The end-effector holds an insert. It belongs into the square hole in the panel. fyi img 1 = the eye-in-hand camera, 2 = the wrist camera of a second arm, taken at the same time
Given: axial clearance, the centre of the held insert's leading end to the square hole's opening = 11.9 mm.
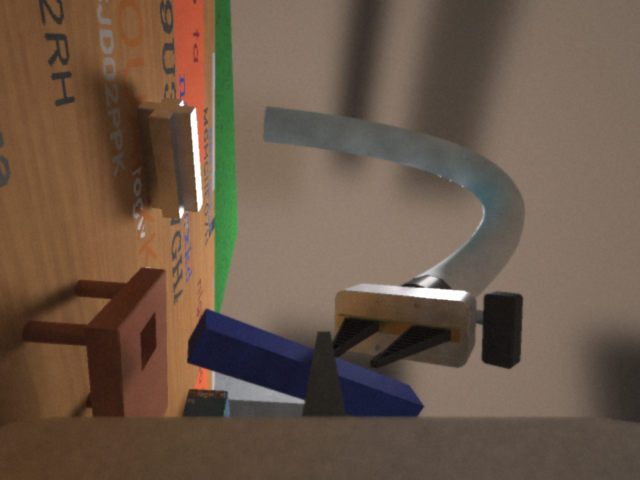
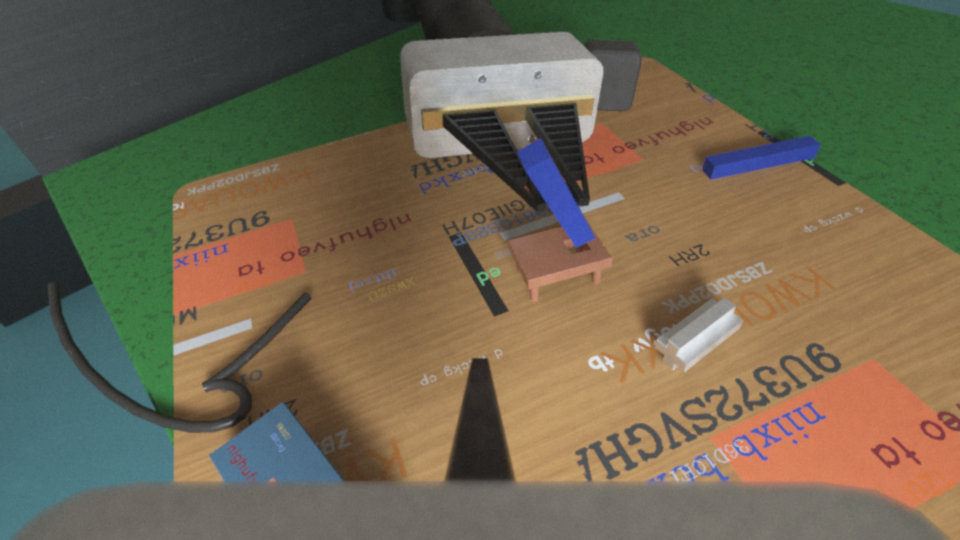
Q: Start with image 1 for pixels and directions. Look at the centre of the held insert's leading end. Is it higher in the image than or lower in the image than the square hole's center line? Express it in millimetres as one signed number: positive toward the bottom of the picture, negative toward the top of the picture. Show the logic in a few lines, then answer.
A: Tip at [196, 334], square hole at [148, 340]
Gap along the axis ≈ 11.9 mm
Pushed straight in, it lands at [154, 331]
Its miss has a component of 9.3 px toward the top of the picture
Scale that way ≈ 3.71 px/mm
Offset = 9.3 / 3.71 = 2.5 mm
Final answer: -2.5

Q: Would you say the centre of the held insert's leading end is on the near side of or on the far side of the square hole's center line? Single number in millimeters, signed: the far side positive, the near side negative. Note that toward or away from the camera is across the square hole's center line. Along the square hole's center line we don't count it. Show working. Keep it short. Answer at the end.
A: Image 1: tip at [196, 334], square hole at [148, 340]
Image 2: tip at [581, 234], square hole at [577, 245]
Let g be the gap along the axis, d the offset away from image 1's camera, and s the offset downward in image 1
s ≈ -2.5 mm
In image 1 it looks 12.4 mm out along the axis: 0.96 g + 0.28 d = 12.4
In image 2 it looks 6.0 mm out along the axis: 0.72 g - 0.69 d + 0.07 s = 6.0
Solving: g = 11.9 mm, d = 3.5 mm
Final answer: 3.5

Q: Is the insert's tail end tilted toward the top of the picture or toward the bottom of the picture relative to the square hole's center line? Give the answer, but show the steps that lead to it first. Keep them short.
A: Tip at [196, 334]
50 mm back along its center line: [339, 384]
If it were straight, that would be at [369, 346]
The difference has a component of 42.1 px toward the bottom of the picture
At about 3.32 px/mm, that's 42.1 / 3.32 = 12.7 mm
Its tail end leans asin(12.7 / 50) = 15° that way, so its tip points toward the top of the picture
Final answer: Down

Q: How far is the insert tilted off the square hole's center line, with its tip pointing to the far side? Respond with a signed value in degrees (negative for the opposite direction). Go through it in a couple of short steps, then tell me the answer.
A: If it were straight, the insert would be seen about 79° from end-on
It's seen about 102° from end-on
Its tail end leans 102 - 79 = 23° to the far side, so its tip points to the near side
Final answer: -23
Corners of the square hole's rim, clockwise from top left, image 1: [155, 310], [156, 347], [141, 372], [140, 332]
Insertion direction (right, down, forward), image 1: [-0.99, -0.09, -0.08]
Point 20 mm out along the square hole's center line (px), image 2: [579, 218]
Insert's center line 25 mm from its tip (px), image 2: [569, 213]
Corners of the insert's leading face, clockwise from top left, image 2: [568, 231], [587, 221], [595, 238], [576, 247]
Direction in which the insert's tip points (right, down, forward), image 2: [0.42, 0.37, 0.83]
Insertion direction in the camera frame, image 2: [0.08, 0.69, 0.72]
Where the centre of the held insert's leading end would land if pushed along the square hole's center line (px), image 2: [580, 249]

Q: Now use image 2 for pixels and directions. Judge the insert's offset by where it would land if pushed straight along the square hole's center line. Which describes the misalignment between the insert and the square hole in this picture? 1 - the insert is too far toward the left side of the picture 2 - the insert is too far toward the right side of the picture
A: 2

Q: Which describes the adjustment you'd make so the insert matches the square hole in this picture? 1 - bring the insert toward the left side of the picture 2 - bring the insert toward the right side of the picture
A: 1
